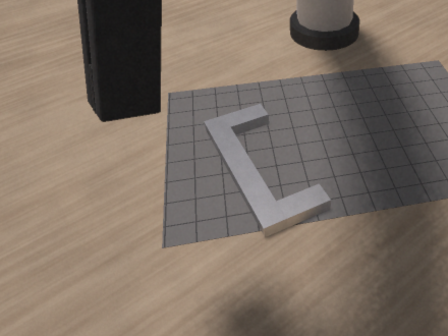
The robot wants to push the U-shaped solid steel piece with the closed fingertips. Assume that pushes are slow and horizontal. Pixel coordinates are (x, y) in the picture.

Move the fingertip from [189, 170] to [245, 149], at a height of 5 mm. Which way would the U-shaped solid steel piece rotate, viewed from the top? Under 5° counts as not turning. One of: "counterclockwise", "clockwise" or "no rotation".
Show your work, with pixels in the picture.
In the picture, it goes mostly right.
The center of mass is at [252, 165].
The push's line passes above the center of mass.
Pushing right, above the center of mass, turns it clockwise.
Answer: clockwise
